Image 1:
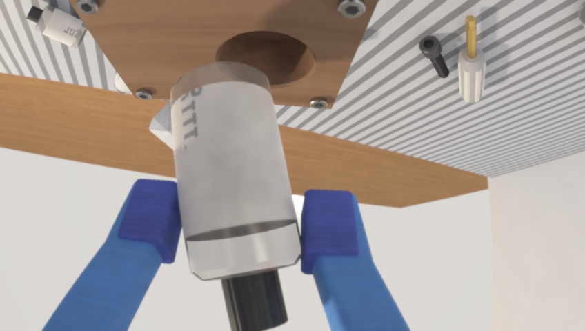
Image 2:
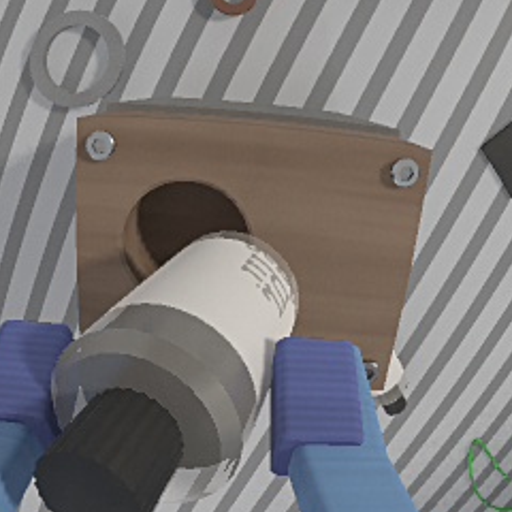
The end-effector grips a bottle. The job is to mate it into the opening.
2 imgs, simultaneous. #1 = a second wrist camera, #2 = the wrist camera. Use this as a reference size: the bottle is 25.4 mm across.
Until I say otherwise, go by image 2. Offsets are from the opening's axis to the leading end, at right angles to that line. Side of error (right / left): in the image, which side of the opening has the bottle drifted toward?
Right

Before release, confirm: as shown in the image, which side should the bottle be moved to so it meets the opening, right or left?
Left

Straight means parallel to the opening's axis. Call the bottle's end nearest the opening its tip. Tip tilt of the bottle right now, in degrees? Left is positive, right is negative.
-14°

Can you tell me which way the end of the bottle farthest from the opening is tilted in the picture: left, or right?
Left

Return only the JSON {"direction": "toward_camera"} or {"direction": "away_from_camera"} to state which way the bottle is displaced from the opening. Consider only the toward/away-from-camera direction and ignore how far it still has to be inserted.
{"direction": "away_from_camera"}

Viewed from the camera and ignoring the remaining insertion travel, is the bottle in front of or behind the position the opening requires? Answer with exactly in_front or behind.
behind

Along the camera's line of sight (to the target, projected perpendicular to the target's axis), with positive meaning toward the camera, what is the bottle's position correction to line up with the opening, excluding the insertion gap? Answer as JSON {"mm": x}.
{"mm": 3.7}
